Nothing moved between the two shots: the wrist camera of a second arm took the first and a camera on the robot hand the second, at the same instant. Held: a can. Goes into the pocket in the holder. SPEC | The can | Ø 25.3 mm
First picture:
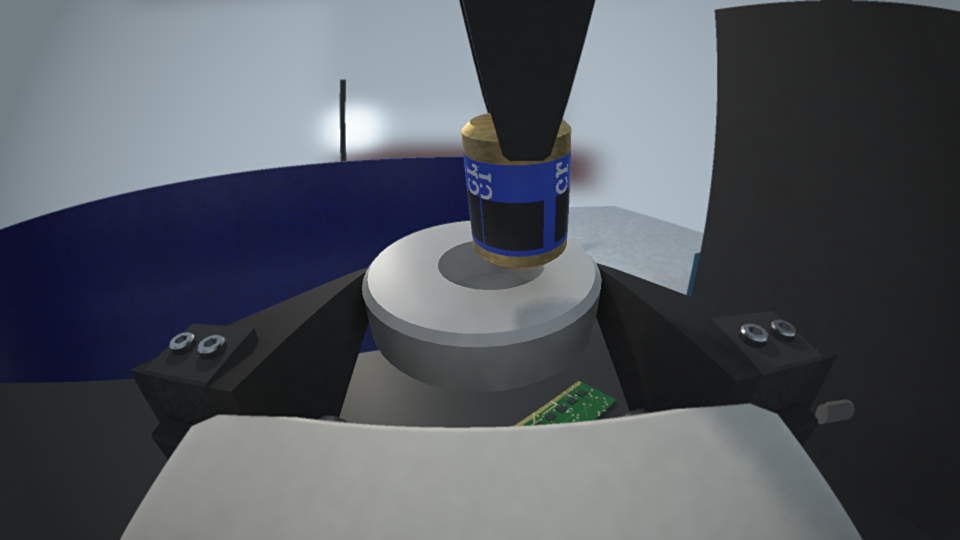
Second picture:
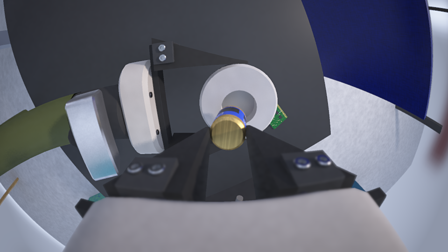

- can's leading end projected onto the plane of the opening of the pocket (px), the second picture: (231, 116)
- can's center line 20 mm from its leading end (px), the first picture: (518, 177)
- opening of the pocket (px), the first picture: (491, 261)
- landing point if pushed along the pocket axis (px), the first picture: (519, 272)
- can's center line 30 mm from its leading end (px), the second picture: (228, 132)
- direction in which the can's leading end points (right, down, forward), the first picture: [0.08, 0.81, 0.59]
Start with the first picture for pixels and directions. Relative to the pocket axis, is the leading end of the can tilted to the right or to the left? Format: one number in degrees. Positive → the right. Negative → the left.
+2
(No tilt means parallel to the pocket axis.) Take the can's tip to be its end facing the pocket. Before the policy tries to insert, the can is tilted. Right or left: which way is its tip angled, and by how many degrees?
Right, 2 degrees
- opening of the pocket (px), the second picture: (239, 107)
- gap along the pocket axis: 8.1 mm
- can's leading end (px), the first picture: (520, 246)
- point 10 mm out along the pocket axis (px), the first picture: (490, 230)
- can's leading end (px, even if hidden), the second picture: (231, 119)
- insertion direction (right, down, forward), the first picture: [0.03, 0.87, 0.49]
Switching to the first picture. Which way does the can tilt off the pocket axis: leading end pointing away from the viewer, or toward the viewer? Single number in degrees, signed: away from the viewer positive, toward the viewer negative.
+7
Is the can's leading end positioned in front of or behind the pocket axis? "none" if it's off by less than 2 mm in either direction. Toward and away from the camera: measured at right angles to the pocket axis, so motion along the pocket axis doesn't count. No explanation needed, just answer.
in front
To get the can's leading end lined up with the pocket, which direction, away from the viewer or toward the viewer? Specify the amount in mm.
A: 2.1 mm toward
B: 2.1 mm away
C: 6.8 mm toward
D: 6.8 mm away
D
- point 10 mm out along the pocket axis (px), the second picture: (240, 111)
